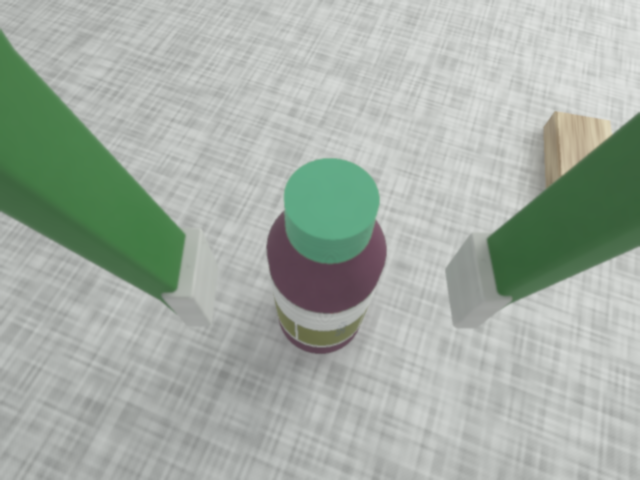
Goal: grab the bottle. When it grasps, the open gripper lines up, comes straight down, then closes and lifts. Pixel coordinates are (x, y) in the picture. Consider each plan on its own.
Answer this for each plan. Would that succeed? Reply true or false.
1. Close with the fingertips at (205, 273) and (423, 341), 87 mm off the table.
false
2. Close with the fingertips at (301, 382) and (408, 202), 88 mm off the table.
false
